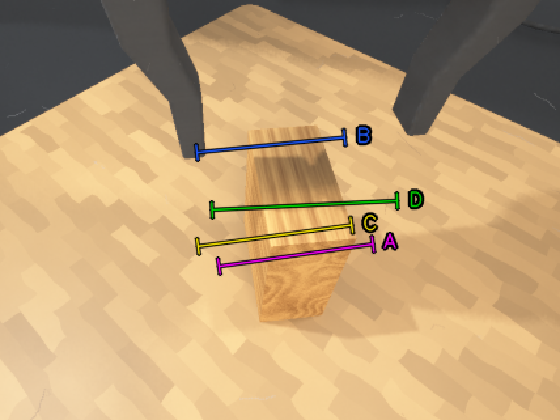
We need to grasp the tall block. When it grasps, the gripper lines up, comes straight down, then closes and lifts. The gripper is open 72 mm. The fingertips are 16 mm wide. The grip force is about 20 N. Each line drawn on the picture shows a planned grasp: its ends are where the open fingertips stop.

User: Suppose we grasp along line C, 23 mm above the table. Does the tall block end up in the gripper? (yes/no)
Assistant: yes
